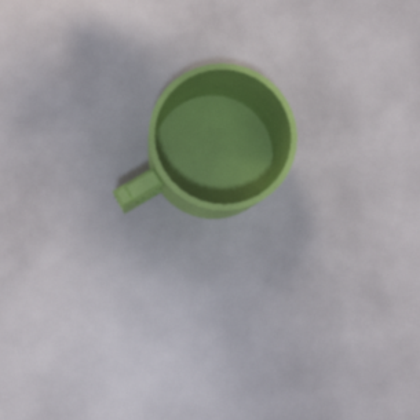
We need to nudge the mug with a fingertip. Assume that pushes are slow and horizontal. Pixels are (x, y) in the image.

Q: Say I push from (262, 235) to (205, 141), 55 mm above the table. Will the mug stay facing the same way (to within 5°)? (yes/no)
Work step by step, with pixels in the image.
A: In the image, it goes mostly up.
The center of mass is at (208, 152). Projected to the push's height, it's at (211, 146).
The push's line passes through the center of mass.
Pushing up, through the center of mass, slides it with almost no turn.
Answer: yes
